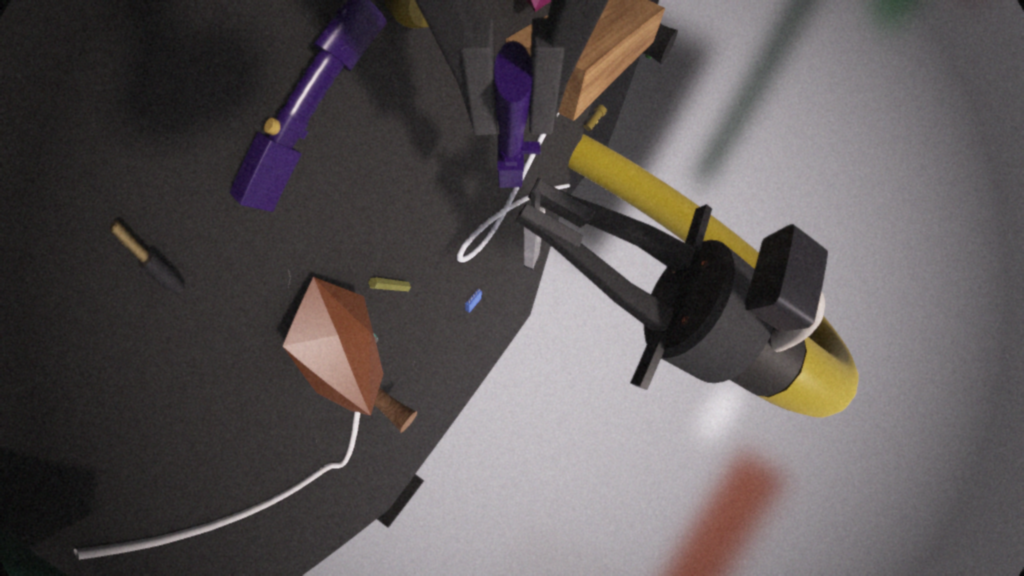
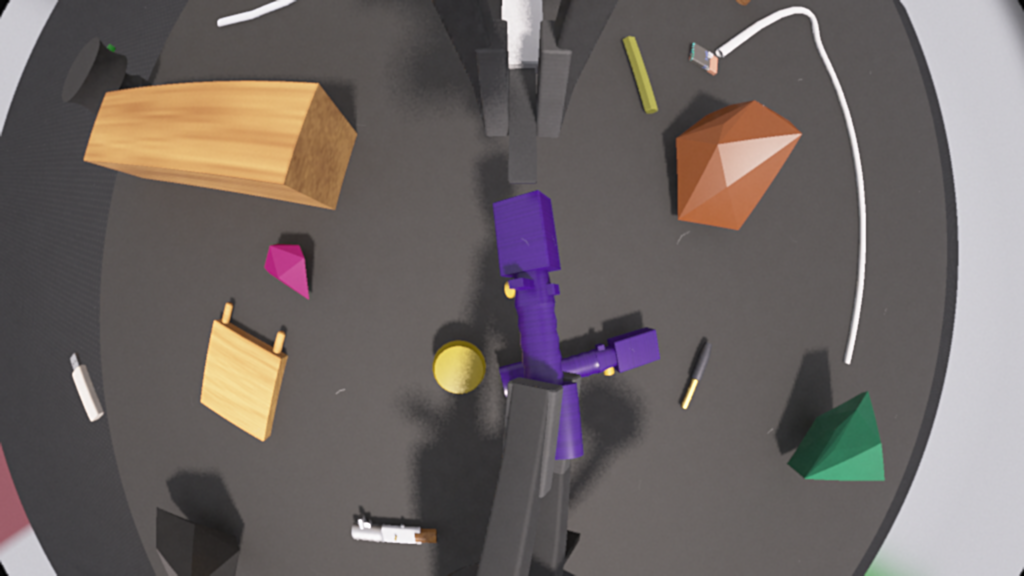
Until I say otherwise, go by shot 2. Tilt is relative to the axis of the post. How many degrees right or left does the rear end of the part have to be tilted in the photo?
7° left.
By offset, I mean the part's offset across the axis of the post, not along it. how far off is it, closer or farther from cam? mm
farther, 13.0 mm
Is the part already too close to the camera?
No
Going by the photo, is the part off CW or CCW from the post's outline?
It's off 24° CCW.
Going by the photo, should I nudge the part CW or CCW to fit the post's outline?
Nudge it 24° CW.
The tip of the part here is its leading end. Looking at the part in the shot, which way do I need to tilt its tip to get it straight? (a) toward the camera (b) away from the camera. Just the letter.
a
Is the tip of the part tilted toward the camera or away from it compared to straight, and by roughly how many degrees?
Away from the camera, 7°
